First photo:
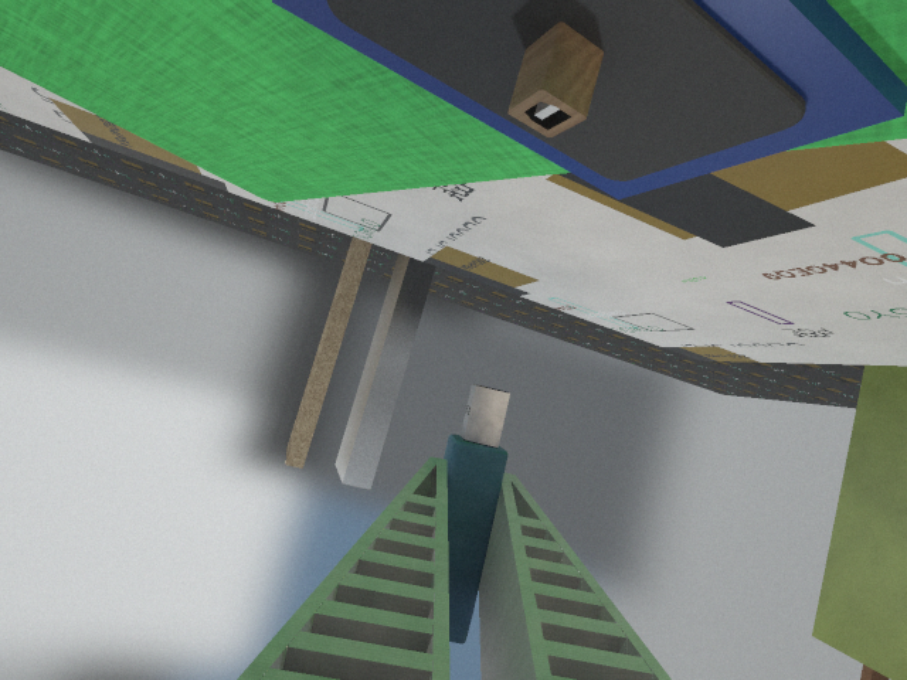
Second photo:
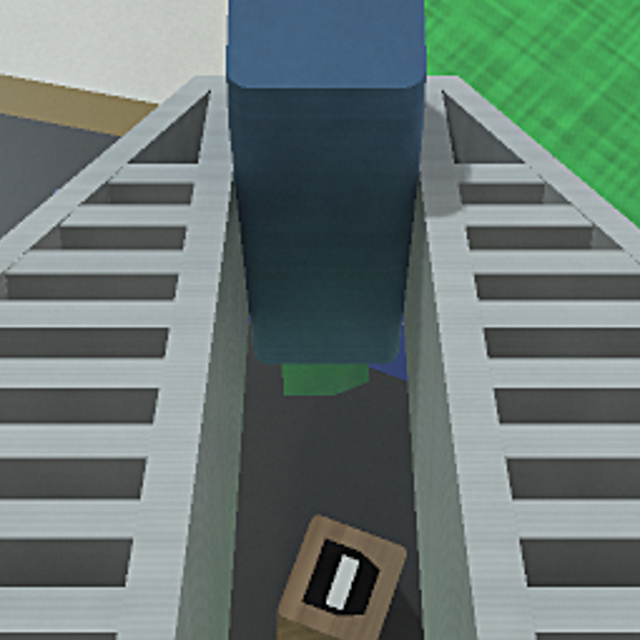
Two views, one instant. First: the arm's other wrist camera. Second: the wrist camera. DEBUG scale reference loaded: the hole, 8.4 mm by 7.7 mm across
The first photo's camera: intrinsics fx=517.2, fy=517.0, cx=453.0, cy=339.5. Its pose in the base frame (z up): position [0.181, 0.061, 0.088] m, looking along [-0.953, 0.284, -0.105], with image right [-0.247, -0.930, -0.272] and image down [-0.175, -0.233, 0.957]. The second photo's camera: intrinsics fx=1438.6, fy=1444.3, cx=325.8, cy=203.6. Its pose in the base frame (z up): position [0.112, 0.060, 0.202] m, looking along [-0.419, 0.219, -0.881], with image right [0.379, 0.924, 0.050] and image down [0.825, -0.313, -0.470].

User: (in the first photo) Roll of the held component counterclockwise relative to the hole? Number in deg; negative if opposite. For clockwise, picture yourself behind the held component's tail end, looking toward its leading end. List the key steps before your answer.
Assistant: Across its leading end, its midline runs from (474, 383) to (506, 391)
Matched to the hole, that would run from (475, 384) to (504, 390)
So it's rolled about 20° counterclockwise
So: 20
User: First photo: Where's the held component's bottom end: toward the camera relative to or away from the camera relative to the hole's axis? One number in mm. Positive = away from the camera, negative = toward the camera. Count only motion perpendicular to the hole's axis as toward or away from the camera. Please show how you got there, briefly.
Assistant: The first photo: leading end at (490, 387), hole at (546, 115)
The second photo: leading end at (326, 353), hole at (342, 580)
Let g be the gap along the axis, d the offset away from the first photo's camera, and s the offset to the right in the first photo
s ≈ 4.0 mm
In the first photo it looks 54.7 mm out along the axis: 0.86 g + 0.51 d - 0.01 s = 54.7
In the second photo it looks 18.3 mm out along the axis: 0.24 g + 0.88 d - 0.4 s = 18.3
Solving: g = 59.9 mm, d = 6.3 mm
So: 6.3
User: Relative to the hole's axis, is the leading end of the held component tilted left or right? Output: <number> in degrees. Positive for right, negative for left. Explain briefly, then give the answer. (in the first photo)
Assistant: Leading end at (490, 387)
30 mm back along its center line: (459, 525)
If it were straight, that would be at (452, 525)
The difference has a component of 6.4 px right
At about 4.75 px/mm, that's 6.4 / 4.75 = 1.3 mm
Its tail end leans asin(1.3 / 30) = 2° that way, so its leading end points left
So: -2
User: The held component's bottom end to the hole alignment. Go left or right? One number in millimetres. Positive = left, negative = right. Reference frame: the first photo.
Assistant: 4.0
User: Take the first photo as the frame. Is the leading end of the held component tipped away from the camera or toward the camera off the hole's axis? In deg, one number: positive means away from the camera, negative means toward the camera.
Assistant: -2
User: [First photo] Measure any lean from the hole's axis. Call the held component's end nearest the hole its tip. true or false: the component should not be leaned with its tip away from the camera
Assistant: false
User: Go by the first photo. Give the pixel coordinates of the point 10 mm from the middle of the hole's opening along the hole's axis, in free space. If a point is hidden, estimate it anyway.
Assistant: (534, 157)
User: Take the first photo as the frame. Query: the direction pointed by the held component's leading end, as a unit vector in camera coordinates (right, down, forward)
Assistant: [0.23, -0.97, 0.08]
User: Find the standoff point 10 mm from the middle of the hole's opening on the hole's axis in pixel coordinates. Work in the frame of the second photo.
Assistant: (348, 560)
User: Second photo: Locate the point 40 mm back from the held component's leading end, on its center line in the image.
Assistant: (326, 101)
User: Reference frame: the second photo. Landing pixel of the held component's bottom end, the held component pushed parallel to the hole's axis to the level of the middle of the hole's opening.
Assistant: (302, 536)
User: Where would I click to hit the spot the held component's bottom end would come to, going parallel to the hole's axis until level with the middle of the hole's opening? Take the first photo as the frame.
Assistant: (559, 134)
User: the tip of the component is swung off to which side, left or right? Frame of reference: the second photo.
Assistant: right
